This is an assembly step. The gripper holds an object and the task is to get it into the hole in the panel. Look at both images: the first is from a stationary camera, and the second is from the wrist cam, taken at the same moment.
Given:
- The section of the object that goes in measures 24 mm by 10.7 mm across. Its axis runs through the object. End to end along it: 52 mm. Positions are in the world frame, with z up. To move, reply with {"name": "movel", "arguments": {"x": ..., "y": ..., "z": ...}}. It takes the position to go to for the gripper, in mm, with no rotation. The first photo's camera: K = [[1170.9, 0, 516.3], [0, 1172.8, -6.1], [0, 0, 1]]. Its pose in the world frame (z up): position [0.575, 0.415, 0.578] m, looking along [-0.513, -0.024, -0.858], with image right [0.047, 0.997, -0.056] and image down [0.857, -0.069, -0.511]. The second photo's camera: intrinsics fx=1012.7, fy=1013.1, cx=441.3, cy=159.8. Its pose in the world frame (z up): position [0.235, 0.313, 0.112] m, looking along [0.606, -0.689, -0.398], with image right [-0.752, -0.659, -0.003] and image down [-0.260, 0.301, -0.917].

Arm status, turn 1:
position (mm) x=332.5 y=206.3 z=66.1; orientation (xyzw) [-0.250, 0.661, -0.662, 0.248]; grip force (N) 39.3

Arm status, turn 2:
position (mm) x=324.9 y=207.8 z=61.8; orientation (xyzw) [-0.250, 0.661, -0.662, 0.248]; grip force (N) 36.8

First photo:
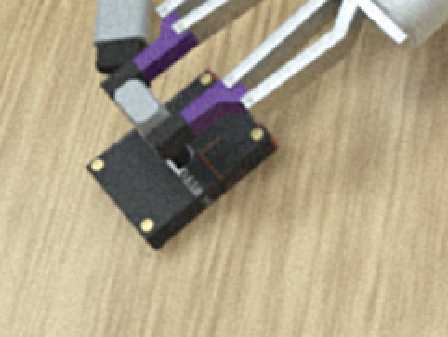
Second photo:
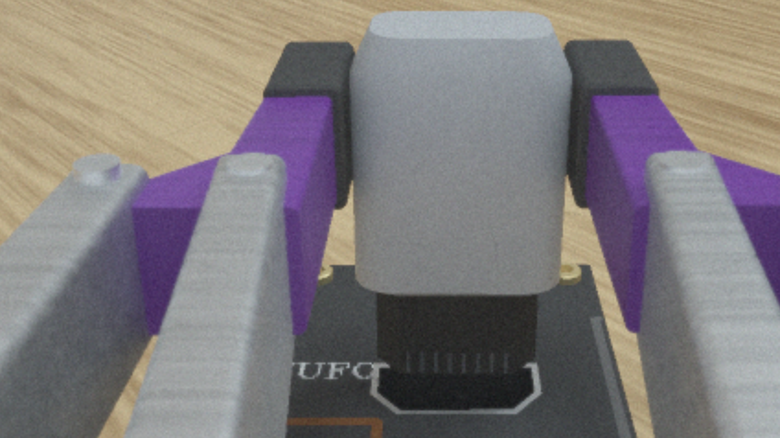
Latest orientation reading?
[-0.250, 0.661, -0.662, 0.248]

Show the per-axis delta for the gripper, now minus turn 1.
x=-7.6 y=1.5 z=-4.3

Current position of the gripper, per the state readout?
x=324.9 y=207.8 z=61.8

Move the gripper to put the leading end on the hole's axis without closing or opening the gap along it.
{"name": "movel", "arguments": {"x": 325.0, "y": 207.8, "z": 61.8}}
